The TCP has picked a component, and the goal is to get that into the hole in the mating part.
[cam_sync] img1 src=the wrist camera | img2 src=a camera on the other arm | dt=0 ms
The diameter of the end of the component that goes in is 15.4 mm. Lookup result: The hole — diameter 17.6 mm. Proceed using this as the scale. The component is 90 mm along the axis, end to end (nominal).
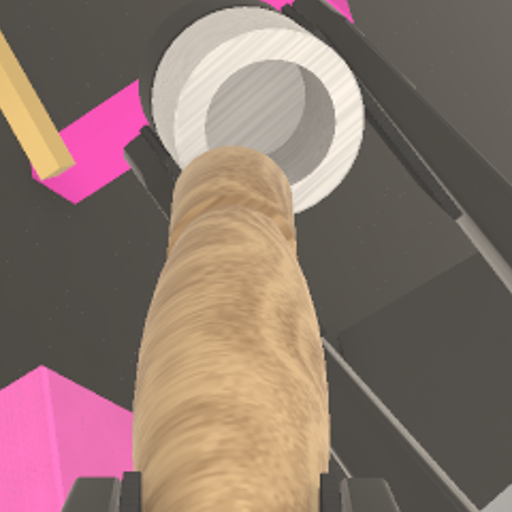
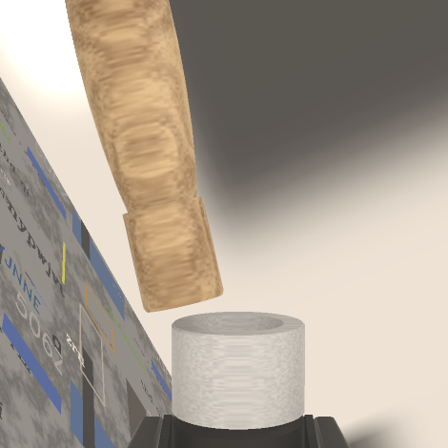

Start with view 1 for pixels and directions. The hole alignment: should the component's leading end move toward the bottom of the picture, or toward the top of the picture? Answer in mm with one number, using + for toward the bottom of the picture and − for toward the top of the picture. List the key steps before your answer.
Tip at (232, 200), hole at (270, 125)
Gap along the axis ≈ 4.2 mm
Pushed straight in, it lands at (225, 191)
Its miss has a component of 63.4 px toward the bottom of the picture
Scale that way ≈ 7.41 px/mm
Offset = 63.4 / 7.41 = 8.6 mm
Final answer: -8.6
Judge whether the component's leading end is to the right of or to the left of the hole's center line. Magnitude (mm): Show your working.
Tip at (232, 200), hole at (270, 125)
Gap along the axis ≈ 4.2 mm
Pushed straight in, it lands at (225, 191)
Its miss has a component of 45.3 px to the left
Scale that way ≈ 7.48 px/mm
Offset = 45.3 / 7.48 = 6.1 mm
Final answer: 6.1 mm left
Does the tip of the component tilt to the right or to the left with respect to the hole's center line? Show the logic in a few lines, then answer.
Tip at (232, 200)
50 mm back along its center line: (231, 375)
If it were straight, that would be at (338, 333)
The difference has a component of 103.7 px to the left
At about 9.53 px/mm, that's 103.7 / 9.53 = 10.9 mm
Its back end leans asin(10.9 / 50) = 13° that way, so its tip points to the right
Final answer: Right
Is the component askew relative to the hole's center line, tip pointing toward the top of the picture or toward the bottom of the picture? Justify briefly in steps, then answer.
Tip at (232, 200)
50 mm back along its center line: (231, 375)
If it were straight, that would be at (338, 333)
The difference has a component of 38.1 px toward the bottom of the picture
At about 9.26 px/mm, that's 38.1 / 9.26 = 4.1 mm
Its back end leans asin(4.1 / 50) = 5° that way, so its tip points toward the top of the picture
Final answer: Up
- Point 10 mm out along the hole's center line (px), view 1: (289, 144)
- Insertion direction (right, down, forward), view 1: [-0.23, -0.20, 0.95]
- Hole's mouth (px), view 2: (238, 322)
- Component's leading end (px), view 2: (184, 303)
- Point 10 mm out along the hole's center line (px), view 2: (238, 270)
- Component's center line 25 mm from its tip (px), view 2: (155, 173)
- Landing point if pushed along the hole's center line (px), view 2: (184, 325)
